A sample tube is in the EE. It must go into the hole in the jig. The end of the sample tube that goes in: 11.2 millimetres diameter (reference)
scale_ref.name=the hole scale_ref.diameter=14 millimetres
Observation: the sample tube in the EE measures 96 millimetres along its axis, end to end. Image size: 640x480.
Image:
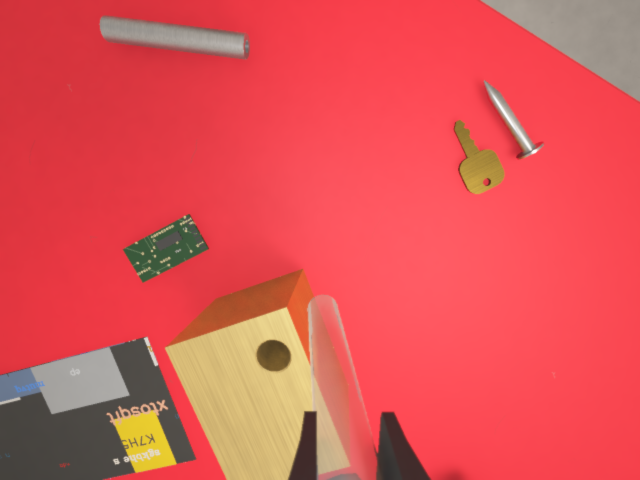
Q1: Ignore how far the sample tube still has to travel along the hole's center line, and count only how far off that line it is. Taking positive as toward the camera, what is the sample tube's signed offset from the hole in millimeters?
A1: +29 mm
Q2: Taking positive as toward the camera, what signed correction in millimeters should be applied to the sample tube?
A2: -29 mm
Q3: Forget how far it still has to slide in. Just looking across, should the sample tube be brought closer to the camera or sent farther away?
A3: farther away
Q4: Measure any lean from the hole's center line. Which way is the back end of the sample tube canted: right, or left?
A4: It's canted right.
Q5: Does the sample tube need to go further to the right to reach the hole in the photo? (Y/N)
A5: N
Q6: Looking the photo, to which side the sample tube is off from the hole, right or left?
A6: Right
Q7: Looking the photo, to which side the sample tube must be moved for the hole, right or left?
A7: Left
